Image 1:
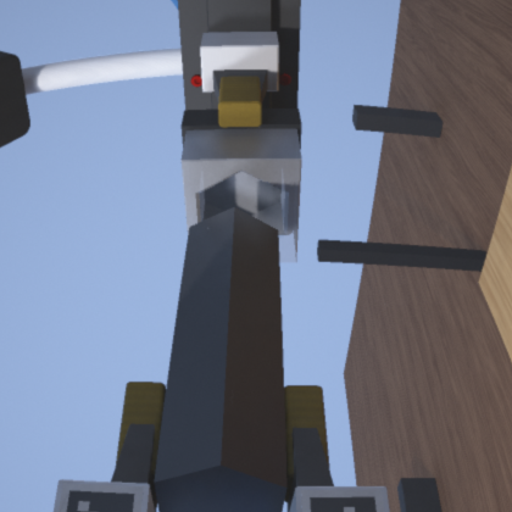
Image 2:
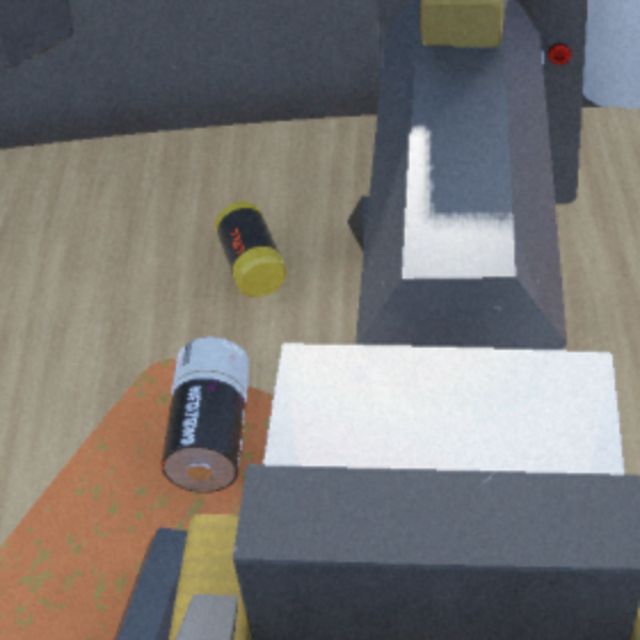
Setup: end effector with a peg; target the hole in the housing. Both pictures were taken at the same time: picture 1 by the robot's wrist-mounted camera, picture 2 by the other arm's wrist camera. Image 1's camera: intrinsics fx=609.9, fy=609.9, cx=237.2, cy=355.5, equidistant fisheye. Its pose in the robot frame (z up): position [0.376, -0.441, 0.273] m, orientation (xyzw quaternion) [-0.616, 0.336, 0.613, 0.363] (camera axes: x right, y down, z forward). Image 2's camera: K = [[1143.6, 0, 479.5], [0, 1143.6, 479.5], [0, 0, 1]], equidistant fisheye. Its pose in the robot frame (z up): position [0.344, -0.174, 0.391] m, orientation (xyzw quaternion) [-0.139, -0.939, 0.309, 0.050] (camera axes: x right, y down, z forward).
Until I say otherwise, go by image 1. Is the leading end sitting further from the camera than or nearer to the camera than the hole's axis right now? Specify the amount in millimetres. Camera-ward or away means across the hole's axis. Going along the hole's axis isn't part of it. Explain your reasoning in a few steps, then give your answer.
Image 1: leading end at (233, 248), hole at (242, 214)
Image 2: leading end at (460, 345), hole at (444, 440)
Let g be the gap along the axis, d the offset away from image 1's camera, and s the offset to the right in image 1
s ≈ -2.6 mm
In image 1 it looks 9.8 mm out along the axis: 0.57 g + 0.82 d + 0.01 s = 9.8
In image 2 it looks 12.9 mm out along the axis: 0.76 g + 0.02 d - 0.65 s = 12.9
Solving: g = 14.7 mm, d = 1.8 mm
So: Further, 1.8 mm
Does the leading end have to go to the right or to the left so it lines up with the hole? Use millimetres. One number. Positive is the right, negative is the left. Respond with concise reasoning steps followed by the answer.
Leading end at (233, 248), hole at (242, 214)
Gap along the axis ≈ 14.6 mm
Pushed straight in, it lands at (233, 219)
Its miss has a component of 8.7 px to the left
Scale that way ≈ 3.29 px/mm
Offset = 8.7 / 3.29 = 2.6 mm
So: 2.6
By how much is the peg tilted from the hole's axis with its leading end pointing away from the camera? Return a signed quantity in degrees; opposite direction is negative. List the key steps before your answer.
Leading end at (233, 248)
50 mm back along its center line: (226, 382)
If it were straight, that would be at (230, 383)
The difference has a component of 1.3 px nearer to the camera
At about 2.8 px/mm, that's 1.3 / 2.8 = 0.5 mm
Its rear end leans asin(0.5 / 50) = 1° that way, so its leading end points further from the camera
So: 1
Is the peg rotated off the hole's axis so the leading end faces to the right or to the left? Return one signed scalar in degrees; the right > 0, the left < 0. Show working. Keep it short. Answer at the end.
Leading end at (233, 248)
50 mm back along its center line: (226, 382)
If it were straight, that would be at (230, 383)
The difference has a component of 4.5 px to the left
At about 4.38 px/mm, that's 4.5 / 4.38 = 1.0 mm
Its rear end leans asin(1.0 / 50) = 1° that way, so its leading end points to the right
So: 1
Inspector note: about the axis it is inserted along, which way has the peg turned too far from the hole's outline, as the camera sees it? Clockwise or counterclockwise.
clockwise
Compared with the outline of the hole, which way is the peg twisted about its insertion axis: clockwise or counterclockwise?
It's twisted clockwise.
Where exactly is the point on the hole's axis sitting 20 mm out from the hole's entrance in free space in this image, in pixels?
(242, 255)
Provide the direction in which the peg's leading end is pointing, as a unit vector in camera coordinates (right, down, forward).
[0.03, -0.73, 0.68]
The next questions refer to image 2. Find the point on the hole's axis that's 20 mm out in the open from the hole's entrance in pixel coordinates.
(447, 331)
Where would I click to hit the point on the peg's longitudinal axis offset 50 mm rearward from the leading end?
(461, 129)
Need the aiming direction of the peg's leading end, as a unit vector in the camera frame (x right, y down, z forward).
[0.01, 0.80, -0.60]
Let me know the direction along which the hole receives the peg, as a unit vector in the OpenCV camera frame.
[0.00, 0.79, -0.62]
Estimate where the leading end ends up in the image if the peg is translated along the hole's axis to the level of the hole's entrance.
(459, 426)
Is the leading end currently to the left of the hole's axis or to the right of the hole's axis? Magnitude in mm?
Right, 1.9 mm
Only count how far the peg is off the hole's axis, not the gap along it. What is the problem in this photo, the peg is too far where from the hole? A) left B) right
B
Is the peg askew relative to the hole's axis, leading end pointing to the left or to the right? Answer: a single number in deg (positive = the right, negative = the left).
1
